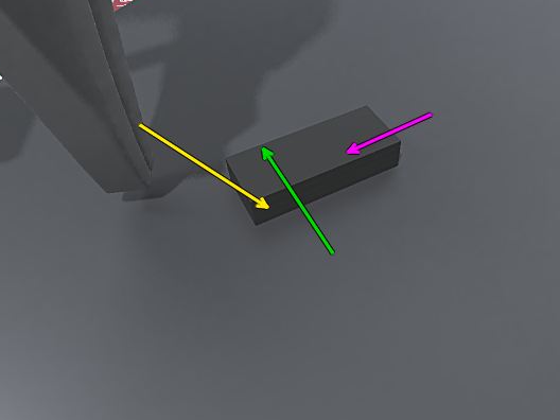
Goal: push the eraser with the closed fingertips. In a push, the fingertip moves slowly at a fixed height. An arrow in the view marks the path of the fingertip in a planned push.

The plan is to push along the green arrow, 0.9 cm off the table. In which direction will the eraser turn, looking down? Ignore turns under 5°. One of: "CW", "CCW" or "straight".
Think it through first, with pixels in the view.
The push goes from [332, 252] to [263, 149].
In the view, it goes mostly up.
The center of mass is at [314, 162]. Projected to the push's height, it's at [314, 157].
The push's line passes left of the center of mass.
Pushing up, left of the center of mass, turns it clockwise.
Answer: CW
